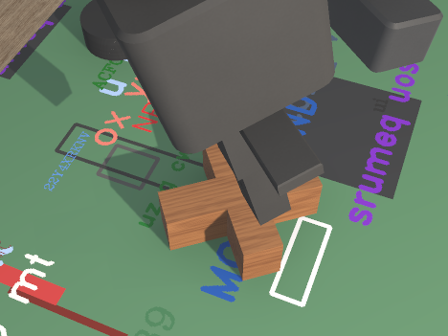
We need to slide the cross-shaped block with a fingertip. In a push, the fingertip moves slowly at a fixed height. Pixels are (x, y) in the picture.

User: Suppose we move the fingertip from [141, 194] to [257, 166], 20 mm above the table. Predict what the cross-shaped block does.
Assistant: It slides, and turns clockwise by about 30° (seen from above).
